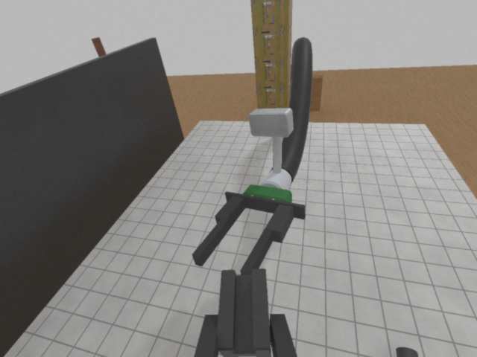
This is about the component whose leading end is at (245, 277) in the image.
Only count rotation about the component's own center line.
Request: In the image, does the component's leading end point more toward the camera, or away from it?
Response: away
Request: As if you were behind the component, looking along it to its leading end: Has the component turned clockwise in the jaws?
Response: no
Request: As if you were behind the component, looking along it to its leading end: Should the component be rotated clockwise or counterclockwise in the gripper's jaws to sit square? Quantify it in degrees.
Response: clockwise, 5 degrees
